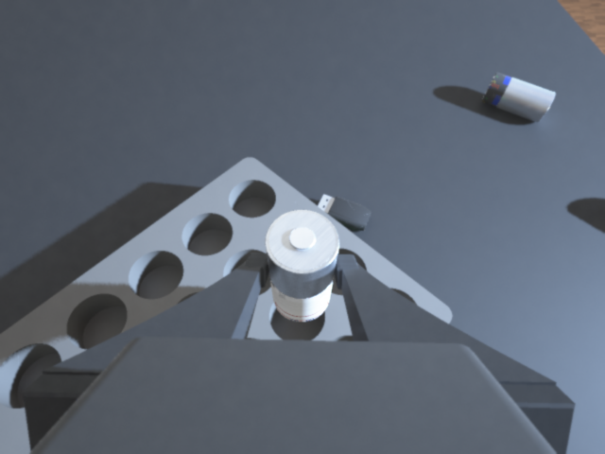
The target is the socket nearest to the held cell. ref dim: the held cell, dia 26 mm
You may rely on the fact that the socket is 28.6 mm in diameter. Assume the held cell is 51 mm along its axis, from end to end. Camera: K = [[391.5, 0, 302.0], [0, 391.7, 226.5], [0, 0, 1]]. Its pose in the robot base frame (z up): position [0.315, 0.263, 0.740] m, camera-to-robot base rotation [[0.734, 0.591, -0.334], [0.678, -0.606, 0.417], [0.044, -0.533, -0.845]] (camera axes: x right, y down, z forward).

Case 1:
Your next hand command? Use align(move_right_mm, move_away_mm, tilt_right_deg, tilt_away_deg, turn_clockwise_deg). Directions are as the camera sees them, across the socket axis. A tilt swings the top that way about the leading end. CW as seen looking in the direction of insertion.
align(-0.7, -1.4, 2, 0, 0)
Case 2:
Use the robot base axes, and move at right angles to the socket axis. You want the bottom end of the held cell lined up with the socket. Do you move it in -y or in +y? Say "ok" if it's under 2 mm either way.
ok
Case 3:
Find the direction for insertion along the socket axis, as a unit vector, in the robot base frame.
[0.00, 0.00, -1.00]
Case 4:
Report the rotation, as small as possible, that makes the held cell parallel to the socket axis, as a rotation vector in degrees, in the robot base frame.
[-1, 1, 0]
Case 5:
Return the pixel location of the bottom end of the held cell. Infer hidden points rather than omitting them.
(301, 294)
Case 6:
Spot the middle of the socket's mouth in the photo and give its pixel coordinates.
(297, 315)
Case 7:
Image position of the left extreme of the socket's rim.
(269, 312)
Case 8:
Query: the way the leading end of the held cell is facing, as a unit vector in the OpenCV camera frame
[-0.01, 0.53, 0.85]
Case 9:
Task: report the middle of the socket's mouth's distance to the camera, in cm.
20.5 cm
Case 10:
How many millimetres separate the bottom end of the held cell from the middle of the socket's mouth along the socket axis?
25.0 mm
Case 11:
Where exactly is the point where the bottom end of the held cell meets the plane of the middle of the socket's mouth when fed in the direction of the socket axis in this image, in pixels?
(299, 313)
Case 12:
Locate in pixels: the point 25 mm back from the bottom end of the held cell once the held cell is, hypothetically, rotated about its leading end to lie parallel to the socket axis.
(303, 270)
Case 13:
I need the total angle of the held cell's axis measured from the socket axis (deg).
2
